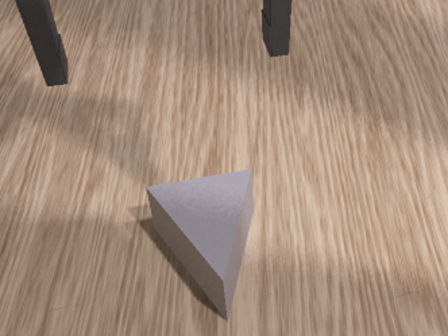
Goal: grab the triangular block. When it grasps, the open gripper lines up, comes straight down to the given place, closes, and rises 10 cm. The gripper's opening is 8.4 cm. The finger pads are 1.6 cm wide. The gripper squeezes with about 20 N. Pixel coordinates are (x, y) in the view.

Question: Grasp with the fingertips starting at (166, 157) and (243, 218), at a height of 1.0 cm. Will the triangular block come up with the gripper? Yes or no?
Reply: No
